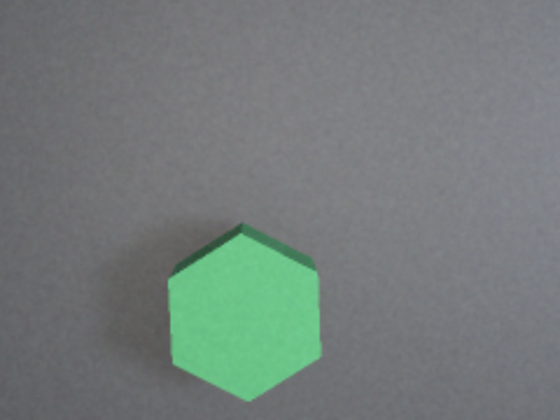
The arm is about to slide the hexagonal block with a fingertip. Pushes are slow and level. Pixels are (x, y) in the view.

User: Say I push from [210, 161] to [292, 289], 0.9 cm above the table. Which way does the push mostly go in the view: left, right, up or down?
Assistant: down

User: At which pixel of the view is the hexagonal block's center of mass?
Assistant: [245, 309]

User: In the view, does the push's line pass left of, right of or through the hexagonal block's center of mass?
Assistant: Right of it

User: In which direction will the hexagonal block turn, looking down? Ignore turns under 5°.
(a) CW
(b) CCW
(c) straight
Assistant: a
